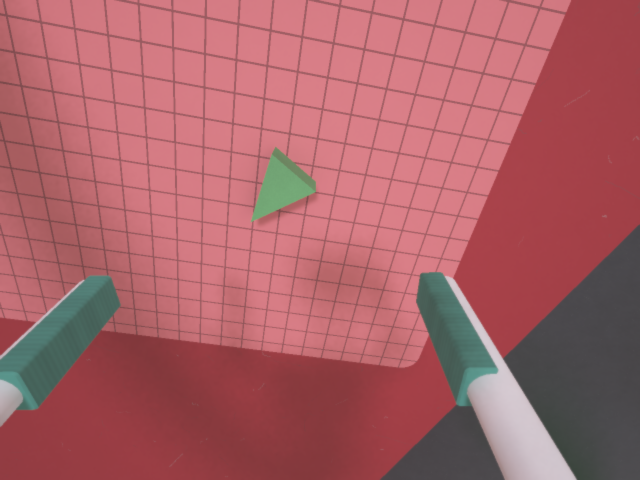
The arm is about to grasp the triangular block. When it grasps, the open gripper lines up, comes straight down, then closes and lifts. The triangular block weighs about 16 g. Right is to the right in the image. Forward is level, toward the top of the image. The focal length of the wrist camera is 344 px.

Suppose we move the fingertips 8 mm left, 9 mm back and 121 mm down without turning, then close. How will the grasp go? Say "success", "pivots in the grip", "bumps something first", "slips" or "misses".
success

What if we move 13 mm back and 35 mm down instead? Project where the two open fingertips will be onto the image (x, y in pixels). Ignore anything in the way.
(166, 268) and (393, 265)

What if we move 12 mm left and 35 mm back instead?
(110, 366) and (373, 363)
